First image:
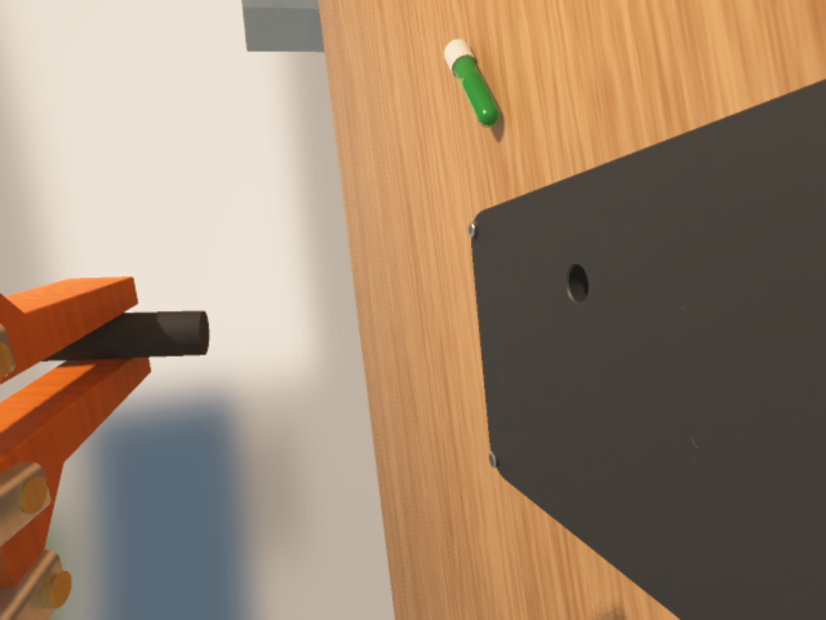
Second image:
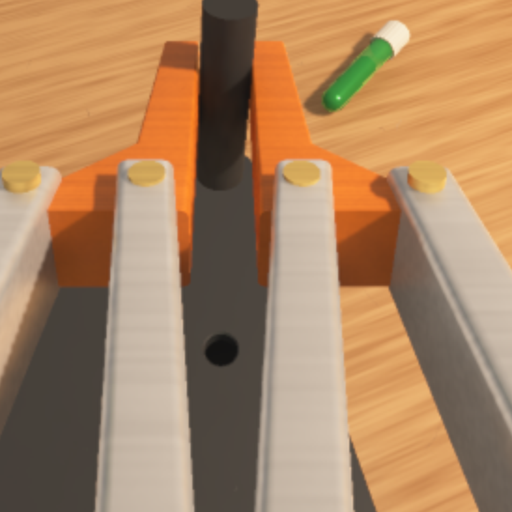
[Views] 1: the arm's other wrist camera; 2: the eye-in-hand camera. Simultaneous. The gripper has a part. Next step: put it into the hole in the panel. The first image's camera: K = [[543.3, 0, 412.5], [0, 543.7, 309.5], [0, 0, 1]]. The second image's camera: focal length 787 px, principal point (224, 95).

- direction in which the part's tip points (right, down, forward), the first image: [0.99, -0.03, 0.15]

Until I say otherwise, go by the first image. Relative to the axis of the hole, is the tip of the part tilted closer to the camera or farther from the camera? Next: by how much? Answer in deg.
closer, 6°

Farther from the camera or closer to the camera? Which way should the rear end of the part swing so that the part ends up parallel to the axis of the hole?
closer
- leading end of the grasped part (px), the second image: (219, 173)

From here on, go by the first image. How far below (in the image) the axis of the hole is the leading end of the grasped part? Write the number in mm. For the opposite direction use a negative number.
1.4

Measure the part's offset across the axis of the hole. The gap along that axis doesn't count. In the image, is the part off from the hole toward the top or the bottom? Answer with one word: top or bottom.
bottom
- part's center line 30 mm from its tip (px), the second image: (227, 37)
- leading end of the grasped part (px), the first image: (204, 332)
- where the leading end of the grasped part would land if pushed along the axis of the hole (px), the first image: (588, 289)
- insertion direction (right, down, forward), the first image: [0.96, -0.11, 0.25]
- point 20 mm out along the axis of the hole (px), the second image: (220, 312)
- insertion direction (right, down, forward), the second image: [0.00, 0.68, 0.74]
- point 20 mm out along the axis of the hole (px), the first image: (498, 292)

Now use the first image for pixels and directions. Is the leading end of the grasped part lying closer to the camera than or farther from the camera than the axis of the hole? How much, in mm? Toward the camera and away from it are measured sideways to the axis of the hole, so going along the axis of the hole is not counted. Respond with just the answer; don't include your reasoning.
closer, 4.7 mm
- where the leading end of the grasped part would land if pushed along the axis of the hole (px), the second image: (220, 367)
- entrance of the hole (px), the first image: (576, 284)
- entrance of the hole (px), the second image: (220, 348)
